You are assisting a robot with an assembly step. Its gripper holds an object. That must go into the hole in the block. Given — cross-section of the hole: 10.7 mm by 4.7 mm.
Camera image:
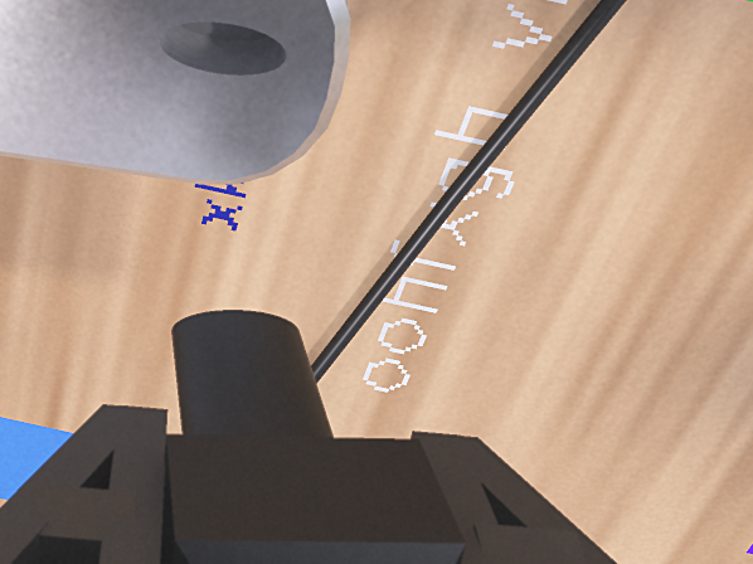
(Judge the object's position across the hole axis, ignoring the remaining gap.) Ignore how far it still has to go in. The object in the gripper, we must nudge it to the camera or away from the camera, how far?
To the camera, 18.4 mm.
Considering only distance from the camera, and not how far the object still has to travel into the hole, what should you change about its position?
Move it closer to the camera
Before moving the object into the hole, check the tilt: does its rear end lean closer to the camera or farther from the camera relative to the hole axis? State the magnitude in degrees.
Closer, 7°
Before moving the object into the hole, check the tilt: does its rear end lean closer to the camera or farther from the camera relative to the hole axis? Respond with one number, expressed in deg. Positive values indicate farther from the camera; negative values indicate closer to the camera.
-7
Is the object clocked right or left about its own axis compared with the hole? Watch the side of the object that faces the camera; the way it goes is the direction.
Left
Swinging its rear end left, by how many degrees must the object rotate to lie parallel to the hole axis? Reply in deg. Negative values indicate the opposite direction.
9
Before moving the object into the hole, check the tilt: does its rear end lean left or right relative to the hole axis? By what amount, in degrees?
Right, 9°
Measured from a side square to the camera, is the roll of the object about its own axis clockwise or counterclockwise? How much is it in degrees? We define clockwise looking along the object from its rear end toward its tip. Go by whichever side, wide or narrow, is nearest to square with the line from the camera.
Clockwise, 16°
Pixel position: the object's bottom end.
(235, 329)
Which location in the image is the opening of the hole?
(222, 48)
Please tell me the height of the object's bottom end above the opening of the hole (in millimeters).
13.3 mm
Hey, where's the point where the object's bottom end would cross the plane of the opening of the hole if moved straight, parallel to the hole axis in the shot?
(240, 232)
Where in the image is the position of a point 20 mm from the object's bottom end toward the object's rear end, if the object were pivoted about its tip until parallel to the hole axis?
(222, 555)
